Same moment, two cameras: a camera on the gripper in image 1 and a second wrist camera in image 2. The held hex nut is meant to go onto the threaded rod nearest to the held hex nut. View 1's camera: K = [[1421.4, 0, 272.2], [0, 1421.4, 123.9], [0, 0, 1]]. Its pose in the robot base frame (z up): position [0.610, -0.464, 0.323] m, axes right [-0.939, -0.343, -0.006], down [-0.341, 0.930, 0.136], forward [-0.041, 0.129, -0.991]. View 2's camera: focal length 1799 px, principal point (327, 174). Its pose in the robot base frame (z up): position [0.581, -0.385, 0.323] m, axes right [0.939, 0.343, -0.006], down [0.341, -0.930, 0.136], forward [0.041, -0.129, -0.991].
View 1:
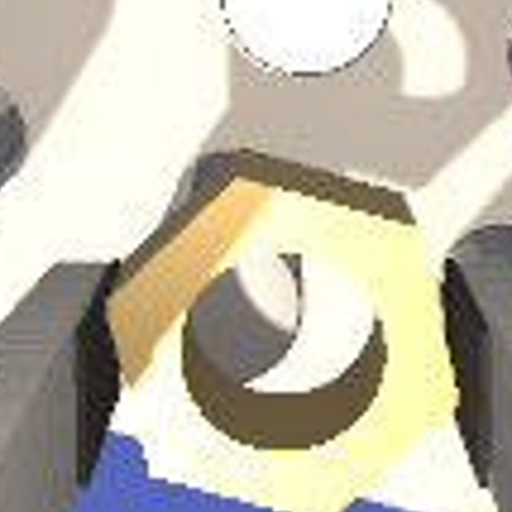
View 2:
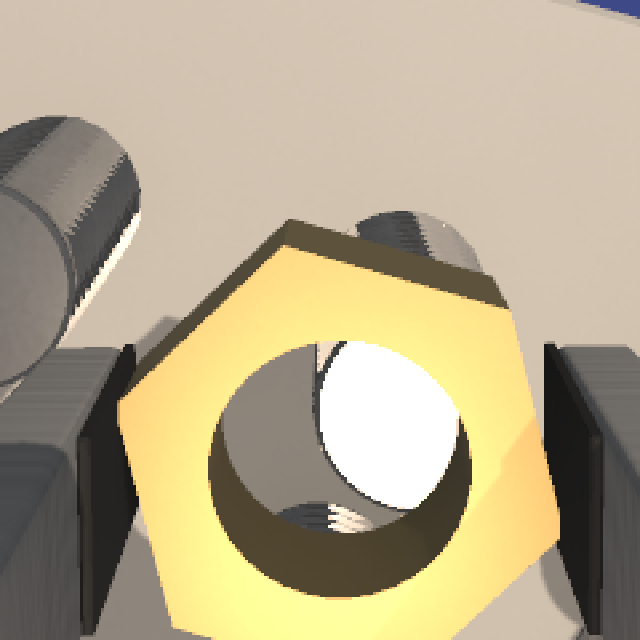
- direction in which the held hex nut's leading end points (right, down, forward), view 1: [0.00, -0.17, 0.99]
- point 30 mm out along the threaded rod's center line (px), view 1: (203, 393)
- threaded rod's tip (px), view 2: (421, 411)
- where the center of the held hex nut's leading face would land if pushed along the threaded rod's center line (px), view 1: (282, 302)
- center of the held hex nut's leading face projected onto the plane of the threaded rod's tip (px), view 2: (340, 416)
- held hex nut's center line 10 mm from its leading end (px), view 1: (282, 332)
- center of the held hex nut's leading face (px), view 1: (282, 304)
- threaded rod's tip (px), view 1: (217, 306)
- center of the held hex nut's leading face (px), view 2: (340, 419)
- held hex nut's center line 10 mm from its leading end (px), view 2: (340, 447)
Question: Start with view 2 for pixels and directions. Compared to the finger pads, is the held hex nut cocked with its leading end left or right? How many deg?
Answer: 0°
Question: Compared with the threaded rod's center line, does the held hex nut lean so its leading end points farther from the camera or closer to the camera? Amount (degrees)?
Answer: 2° farther
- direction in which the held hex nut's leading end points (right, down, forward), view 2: [0.01, -0.10, 0.99]
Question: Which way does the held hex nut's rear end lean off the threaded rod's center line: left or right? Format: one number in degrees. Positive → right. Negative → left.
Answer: 0
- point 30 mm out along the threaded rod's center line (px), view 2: (440, 522)
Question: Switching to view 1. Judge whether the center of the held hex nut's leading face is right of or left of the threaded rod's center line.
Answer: right
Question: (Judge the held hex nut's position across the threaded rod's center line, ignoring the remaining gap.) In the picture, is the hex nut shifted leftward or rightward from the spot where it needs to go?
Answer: It's shifted rightward.
